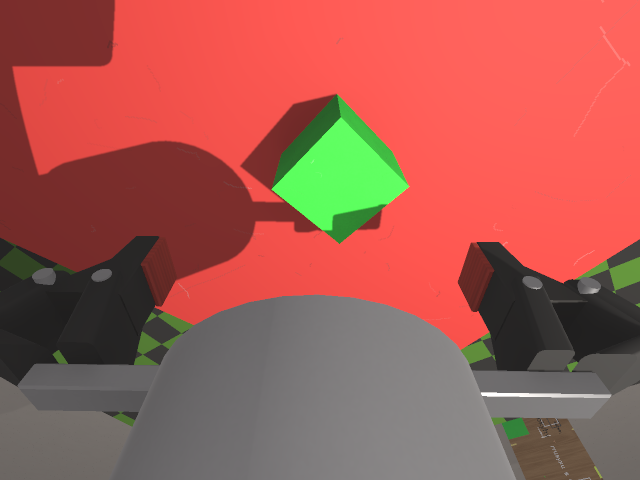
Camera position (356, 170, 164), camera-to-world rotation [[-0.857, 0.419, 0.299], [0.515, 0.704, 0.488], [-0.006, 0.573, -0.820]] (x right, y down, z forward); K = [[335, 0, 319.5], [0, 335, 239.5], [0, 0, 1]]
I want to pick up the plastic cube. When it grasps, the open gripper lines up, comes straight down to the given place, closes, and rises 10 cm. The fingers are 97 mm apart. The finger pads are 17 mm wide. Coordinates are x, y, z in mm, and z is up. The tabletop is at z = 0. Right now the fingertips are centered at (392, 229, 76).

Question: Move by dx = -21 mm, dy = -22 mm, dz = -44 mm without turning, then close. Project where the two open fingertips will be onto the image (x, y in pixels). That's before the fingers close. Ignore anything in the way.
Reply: (212, 127) and (461, 131)

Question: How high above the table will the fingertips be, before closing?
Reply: 32 mm

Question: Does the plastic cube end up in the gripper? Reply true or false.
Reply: false

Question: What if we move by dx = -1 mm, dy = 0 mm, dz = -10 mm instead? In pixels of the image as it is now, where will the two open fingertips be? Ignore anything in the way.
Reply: (183, 240) and (455, 244)

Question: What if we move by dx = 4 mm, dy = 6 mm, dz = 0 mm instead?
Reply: (176, 274) and (457, 279)
